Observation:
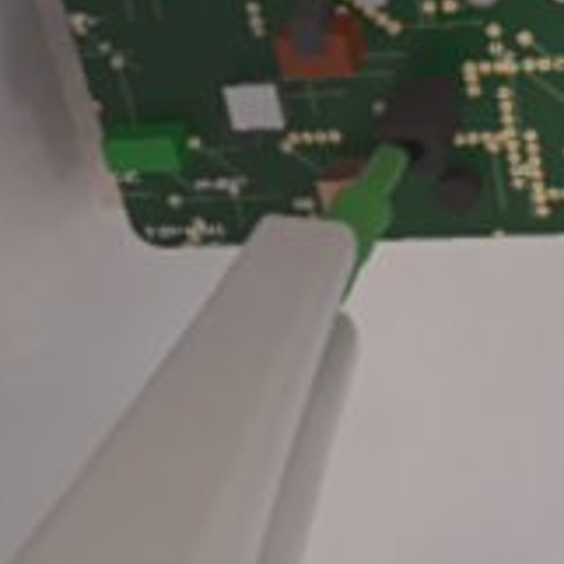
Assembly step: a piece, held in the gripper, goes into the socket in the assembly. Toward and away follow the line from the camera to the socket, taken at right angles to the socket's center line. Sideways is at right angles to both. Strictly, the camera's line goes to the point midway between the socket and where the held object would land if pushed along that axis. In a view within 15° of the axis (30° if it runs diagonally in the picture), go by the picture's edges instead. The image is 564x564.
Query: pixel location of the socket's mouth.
[407, 151]
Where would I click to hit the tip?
[392, 155]
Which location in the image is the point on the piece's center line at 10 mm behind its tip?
[366, 199]
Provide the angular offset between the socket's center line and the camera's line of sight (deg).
34
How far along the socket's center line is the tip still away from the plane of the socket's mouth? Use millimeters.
0.5 mm
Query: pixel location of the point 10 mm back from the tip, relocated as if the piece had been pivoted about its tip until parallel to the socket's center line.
[370, 202]
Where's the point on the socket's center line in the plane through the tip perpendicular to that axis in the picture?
[406, 153]
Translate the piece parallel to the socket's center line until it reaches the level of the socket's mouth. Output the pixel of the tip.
[393, 153]
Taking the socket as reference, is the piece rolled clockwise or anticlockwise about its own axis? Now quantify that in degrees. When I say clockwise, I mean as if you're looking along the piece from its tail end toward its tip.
Hard to tell from this view: probably between 16° clockwise and 15° anticlockwise. I'd look again from closer, or from another side.
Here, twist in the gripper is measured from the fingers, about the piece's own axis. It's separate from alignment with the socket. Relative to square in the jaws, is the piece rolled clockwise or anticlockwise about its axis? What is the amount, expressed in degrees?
Unclear from this view: probably between 27° clockwise and 4° anticlockwise. A closer look or another angle would help.
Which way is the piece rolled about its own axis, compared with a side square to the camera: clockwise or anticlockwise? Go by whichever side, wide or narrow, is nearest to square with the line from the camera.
Anticlockwise
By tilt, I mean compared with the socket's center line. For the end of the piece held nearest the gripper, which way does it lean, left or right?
left
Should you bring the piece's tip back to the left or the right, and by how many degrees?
The left, 3°
